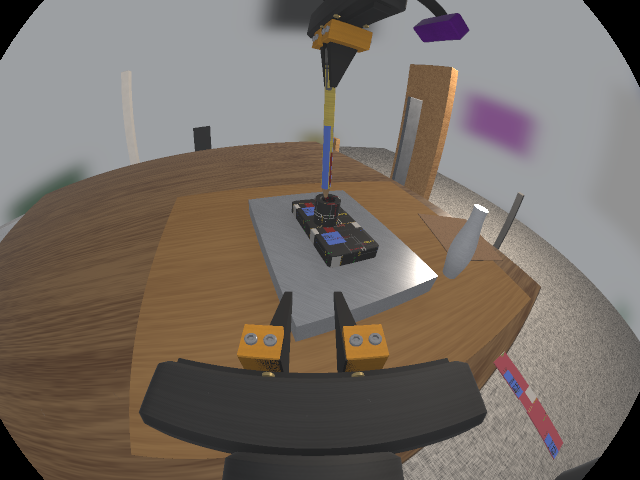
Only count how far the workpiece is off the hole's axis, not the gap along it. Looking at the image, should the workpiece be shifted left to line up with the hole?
No
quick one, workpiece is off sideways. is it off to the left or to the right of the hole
to the left
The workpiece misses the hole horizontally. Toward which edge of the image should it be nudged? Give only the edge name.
right
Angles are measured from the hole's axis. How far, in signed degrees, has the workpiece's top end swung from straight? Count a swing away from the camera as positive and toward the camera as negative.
-3.2°
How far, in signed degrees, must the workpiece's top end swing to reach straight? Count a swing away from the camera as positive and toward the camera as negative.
+3.2°
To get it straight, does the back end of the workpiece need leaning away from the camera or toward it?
Away from the camera
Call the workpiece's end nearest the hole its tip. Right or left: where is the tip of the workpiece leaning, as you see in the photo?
right
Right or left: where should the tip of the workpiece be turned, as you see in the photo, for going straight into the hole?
left
